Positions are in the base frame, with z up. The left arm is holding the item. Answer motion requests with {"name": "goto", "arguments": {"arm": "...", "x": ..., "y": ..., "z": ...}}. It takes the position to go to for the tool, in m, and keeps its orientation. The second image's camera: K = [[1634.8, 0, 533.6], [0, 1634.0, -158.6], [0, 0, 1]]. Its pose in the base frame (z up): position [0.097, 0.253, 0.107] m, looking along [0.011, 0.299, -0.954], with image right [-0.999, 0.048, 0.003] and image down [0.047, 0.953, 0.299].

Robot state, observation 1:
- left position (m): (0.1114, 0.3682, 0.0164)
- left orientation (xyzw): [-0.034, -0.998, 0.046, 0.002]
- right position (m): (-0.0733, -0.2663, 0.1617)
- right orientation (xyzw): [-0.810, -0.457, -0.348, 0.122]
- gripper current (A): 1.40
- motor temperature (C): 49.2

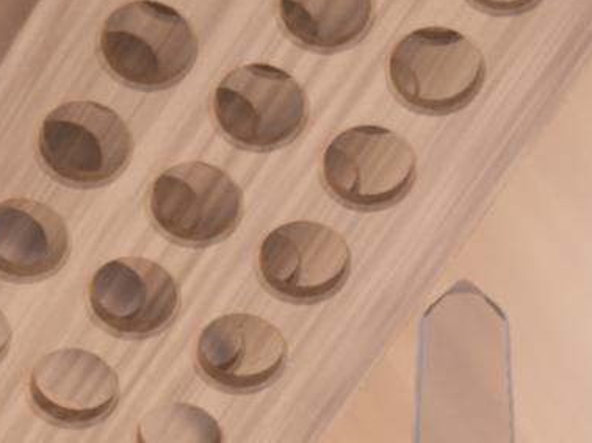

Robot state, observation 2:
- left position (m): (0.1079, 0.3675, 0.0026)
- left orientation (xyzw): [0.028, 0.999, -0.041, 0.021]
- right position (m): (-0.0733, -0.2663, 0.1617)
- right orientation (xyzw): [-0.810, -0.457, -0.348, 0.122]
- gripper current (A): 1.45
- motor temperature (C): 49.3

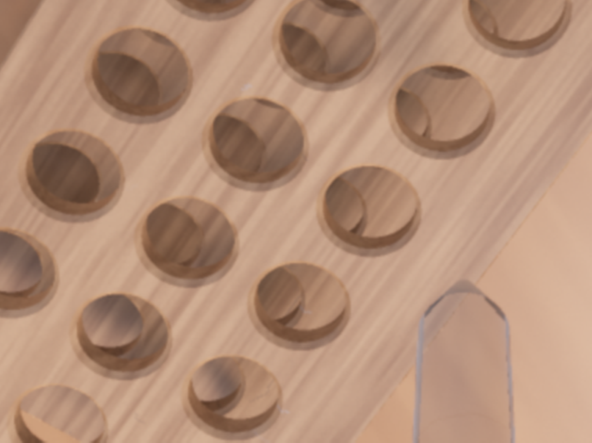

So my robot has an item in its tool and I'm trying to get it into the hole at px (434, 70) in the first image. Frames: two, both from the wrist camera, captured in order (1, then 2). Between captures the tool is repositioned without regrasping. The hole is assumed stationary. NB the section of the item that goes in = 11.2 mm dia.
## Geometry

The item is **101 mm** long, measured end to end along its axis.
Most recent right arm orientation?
[-0.810, -0.457, -0.348, 0.122]

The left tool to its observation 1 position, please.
{"name": "goto", "arguments": {"arm": "left", "x": 0.1114, "y": 0.3682, "z": 0.0164}}

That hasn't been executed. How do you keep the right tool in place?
{"name": "goto", "arguments": {"arm": "right", "x": -0.0733, "y": -0.2663, "z": 0.1617}}
